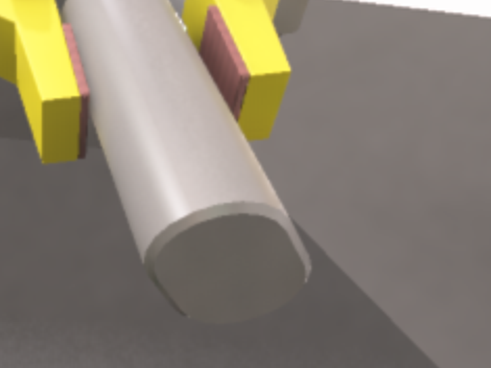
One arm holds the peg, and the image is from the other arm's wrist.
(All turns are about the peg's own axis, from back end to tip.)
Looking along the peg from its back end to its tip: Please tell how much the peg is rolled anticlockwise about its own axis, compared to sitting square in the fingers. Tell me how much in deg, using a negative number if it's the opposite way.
-26

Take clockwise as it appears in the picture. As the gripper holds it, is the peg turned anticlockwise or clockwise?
anticlockwise

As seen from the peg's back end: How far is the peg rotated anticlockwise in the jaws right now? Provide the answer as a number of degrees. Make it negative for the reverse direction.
-26
